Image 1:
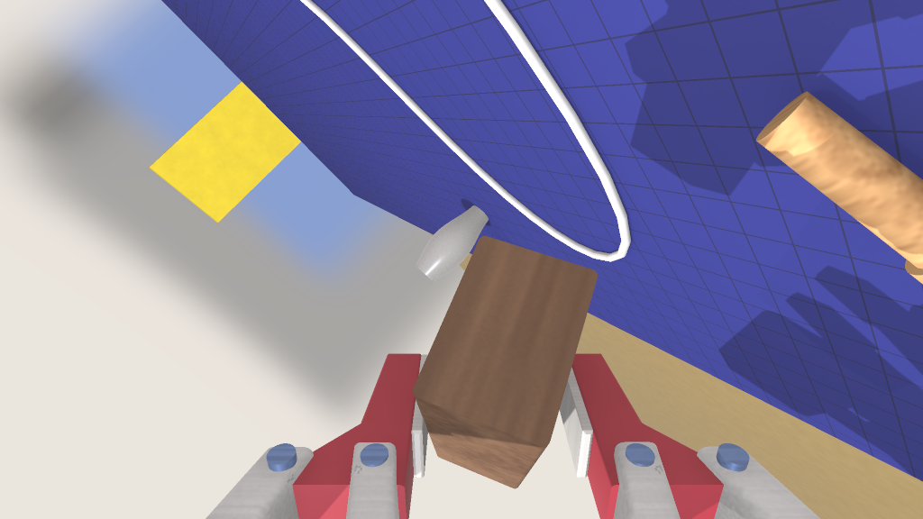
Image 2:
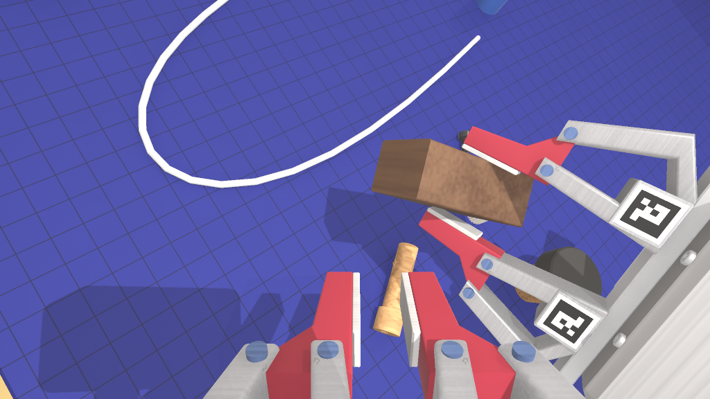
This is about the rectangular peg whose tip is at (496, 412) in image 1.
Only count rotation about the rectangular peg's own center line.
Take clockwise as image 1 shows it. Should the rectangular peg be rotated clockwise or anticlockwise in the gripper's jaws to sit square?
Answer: anticlockwise

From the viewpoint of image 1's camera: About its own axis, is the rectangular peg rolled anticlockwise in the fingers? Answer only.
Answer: no

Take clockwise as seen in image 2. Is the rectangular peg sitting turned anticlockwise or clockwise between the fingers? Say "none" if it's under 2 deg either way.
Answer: anticlockwise

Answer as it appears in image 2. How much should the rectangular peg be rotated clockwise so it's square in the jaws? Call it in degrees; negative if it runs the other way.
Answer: +21
